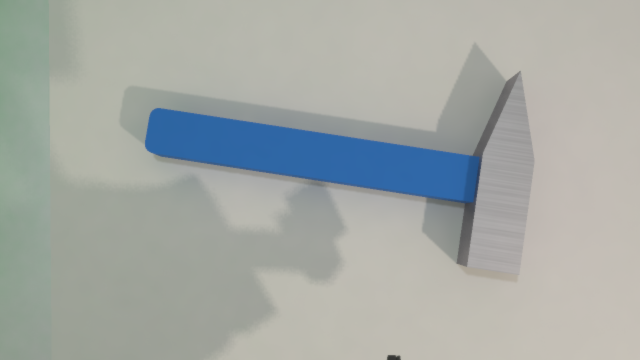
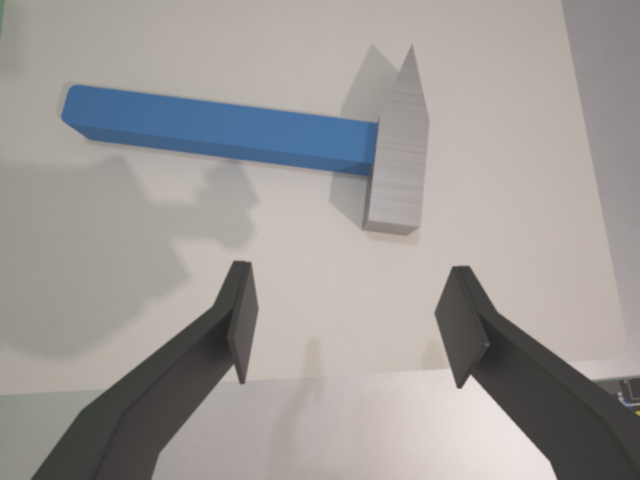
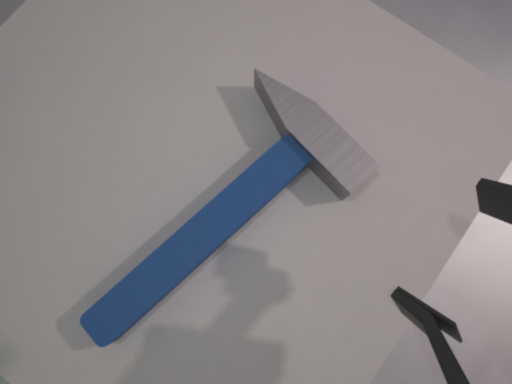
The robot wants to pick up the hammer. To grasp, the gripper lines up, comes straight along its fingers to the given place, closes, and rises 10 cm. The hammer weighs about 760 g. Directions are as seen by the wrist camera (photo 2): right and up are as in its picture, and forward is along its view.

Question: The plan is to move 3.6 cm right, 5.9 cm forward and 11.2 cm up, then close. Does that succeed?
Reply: No.

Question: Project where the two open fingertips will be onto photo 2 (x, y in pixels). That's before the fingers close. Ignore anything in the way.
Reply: (352, 41) and (472, 44)

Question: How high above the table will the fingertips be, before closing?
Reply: 7.5 cm
